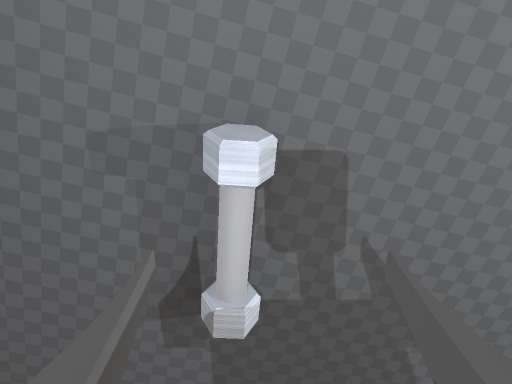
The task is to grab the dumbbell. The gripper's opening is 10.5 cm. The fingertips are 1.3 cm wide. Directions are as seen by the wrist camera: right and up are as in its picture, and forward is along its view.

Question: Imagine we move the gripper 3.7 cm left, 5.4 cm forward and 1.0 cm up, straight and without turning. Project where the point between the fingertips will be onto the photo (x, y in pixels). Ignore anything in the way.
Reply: (206, 226)

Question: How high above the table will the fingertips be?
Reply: 5.3 cm

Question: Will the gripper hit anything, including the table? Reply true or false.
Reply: false
